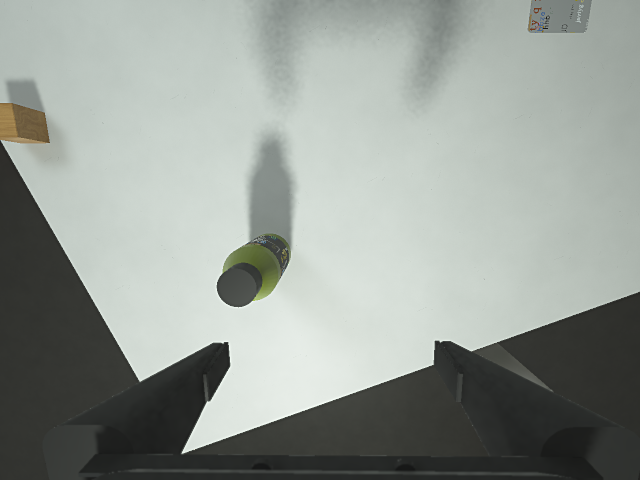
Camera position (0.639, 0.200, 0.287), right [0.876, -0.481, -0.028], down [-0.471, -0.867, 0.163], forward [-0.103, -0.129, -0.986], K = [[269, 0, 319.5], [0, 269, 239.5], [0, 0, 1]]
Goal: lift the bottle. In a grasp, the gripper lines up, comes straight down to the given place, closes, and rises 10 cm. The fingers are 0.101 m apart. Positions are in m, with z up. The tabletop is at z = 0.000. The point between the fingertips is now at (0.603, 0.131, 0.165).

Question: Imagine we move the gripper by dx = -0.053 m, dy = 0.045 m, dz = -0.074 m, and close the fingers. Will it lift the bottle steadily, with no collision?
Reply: Yes
